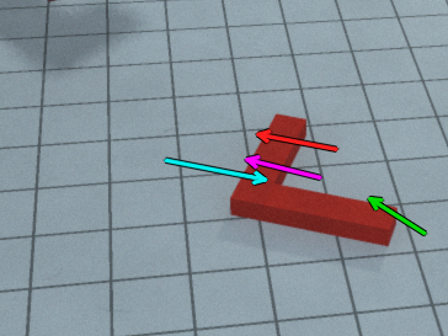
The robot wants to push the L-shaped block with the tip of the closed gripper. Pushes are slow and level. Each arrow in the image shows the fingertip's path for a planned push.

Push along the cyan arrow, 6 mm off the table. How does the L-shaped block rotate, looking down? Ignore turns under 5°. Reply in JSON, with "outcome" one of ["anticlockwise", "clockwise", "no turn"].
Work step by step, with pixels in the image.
The push goes from (166, 160) to (264, 179).
In the image, it goes mostly right.
The center of mass is at (297, 187).
The push's line passes through the center of mass.
Pushing right, through the center of mass, slides it with almost no turn.
Answer: {"outcome": "no turn"}
